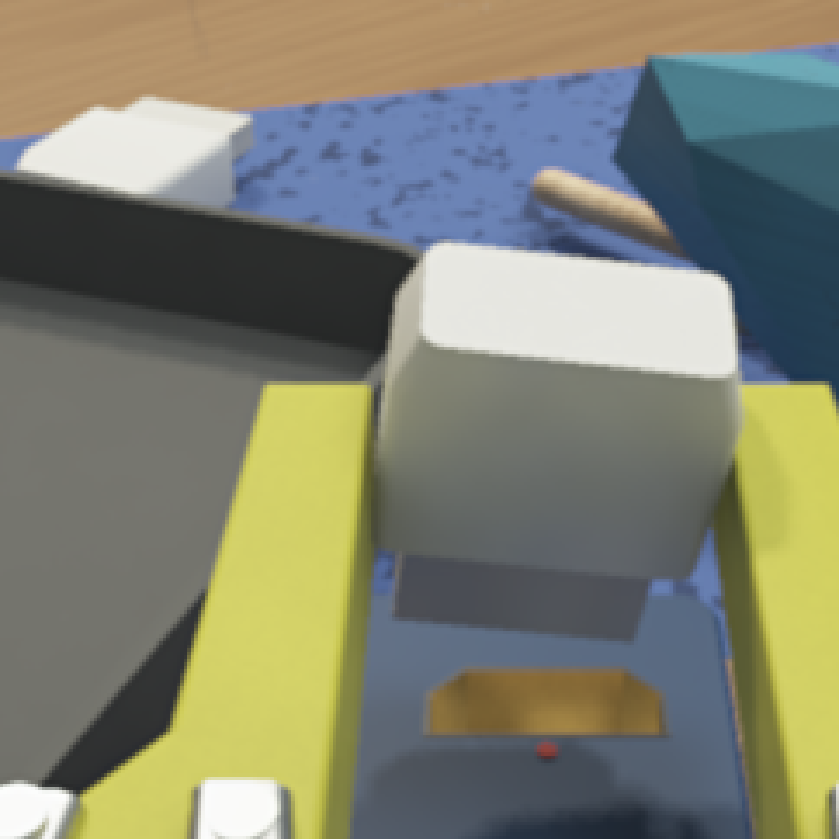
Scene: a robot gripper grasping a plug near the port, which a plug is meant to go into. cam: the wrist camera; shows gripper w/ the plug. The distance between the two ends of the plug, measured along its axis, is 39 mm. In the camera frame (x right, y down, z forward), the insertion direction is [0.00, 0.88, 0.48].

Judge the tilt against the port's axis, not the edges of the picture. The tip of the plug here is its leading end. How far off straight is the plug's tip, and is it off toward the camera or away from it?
14°, away from the camera

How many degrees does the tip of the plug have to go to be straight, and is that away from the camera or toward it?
14°, toward the camera

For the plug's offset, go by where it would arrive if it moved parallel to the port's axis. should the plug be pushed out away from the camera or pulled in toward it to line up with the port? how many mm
pushed out away from the camera, 3.5 mm

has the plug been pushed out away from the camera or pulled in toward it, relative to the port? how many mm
pulled in toward the camera, 3.5 mm

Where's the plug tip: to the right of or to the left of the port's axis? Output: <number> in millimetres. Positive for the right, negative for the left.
-3.3

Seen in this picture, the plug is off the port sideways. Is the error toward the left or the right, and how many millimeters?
Toward the left, 3.3 mm

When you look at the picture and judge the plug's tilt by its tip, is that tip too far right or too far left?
The tip is too far left.

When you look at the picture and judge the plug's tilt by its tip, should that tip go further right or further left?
The tip should go further right.
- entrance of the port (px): [545, 701]
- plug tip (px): [513, 593]
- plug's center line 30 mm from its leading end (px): [562, 382]
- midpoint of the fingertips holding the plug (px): [545, 461]
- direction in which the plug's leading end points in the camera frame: [-0.14, 0.72, 0.68]
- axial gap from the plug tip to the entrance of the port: 16.7 mm
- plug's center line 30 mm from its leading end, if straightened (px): [513, 327]
